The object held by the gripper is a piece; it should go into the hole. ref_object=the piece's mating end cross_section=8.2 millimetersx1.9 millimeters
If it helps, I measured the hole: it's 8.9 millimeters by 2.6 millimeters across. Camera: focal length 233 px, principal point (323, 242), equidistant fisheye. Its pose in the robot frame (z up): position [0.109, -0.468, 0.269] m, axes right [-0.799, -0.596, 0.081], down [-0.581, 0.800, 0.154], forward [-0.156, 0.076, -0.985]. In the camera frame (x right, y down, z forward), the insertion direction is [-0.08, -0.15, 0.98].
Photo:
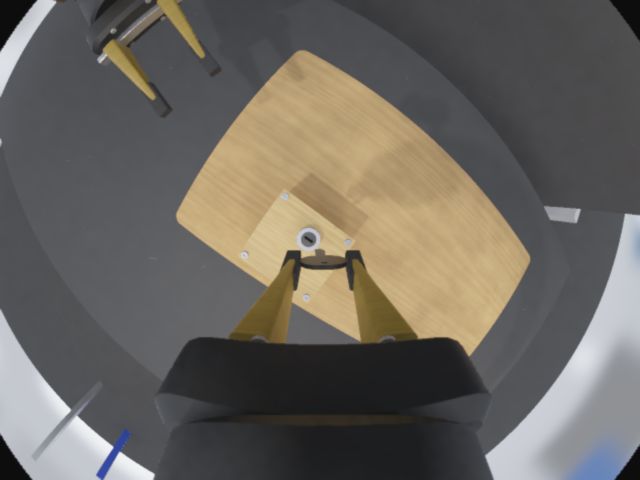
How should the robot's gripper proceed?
Twist the piece 37 degrees clockwise, as seen from its rear end. Shift the piece 8.2 mm to the left and 4.3 mm toward the top of the picture. Then slide it straight in.
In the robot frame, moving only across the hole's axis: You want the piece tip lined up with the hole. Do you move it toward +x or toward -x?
+x
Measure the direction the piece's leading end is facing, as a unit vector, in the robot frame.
[-0.01, 0.00, -1.00]
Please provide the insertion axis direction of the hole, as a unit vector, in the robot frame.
[0.00, 0.00, -1.00]
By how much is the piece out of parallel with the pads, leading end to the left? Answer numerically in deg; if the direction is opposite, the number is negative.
4
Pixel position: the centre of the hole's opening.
(308, 239)
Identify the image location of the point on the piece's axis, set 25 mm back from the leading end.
(321, 256)
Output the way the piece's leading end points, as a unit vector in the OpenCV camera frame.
[-0.07, -0.15, 0.99]
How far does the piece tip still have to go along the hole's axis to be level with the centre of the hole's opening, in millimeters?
Unclear from nearly end-on: about 14 to 36 mm. A side view would settle it.
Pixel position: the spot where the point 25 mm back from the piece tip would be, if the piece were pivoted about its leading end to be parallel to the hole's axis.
(322, 256)
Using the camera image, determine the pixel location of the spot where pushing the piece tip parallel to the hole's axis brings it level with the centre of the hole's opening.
(317, 244)
